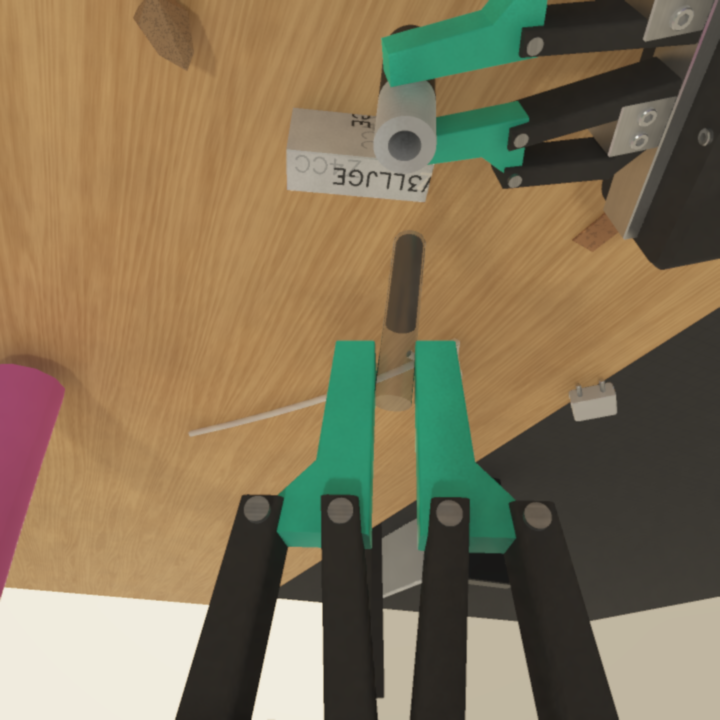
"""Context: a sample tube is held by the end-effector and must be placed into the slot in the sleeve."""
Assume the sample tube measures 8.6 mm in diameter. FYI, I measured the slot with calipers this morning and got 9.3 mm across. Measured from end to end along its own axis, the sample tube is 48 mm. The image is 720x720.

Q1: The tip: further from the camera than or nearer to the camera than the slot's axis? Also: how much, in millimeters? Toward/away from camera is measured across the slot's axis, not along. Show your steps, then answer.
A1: Tip at (409, 240), slot at (404, 146)
Gap along the axis ≈ 26.3 mm
Pushed straight in, it lands at (412, 179)
Its miss has a component of 33.3 px further from the camera
Scale that way ≈ 3.11 px/mm
Offset = 33.3 / 3.11 = 10.7 mm
Final answer: further, 10.7 mm

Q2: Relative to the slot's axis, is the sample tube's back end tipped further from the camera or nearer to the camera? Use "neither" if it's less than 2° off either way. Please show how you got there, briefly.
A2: Tip at (409, 240)
30 mm back along its center line: (399, 336)
If it were straight, that would be at (407, 328)
The difference has a component of 8.3 px further from the camera
At about 2.64 px/mm, that's 8.3 / 2.64 = 3.1 mm
Its back end leans asin(3.1 / 30) = 6° that way, so its tip points nearer to the camera
Final answer: further

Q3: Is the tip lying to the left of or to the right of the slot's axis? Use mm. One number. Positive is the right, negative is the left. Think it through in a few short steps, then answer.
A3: Tip at (409, 240), slot at (404, 146)
Gap along the axis ≈ 26.3 mm
Pushed straight in, it lands at (412, 179)
Its miss has a component of 8.8 px to the right
Scale that way ≈ 3.5 px/mm
Offset = 8.8 / 3.5 = 2.5 mm
Final answer: 2.5

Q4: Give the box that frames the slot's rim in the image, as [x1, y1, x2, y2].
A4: [387, 130, 421, 161]

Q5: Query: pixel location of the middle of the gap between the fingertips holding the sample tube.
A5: (395, 354)

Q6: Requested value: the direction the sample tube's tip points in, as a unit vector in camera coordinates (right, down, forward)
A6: [0.13, -0.87, 0.48]

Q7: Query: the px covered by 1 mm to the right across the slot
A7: 3.6
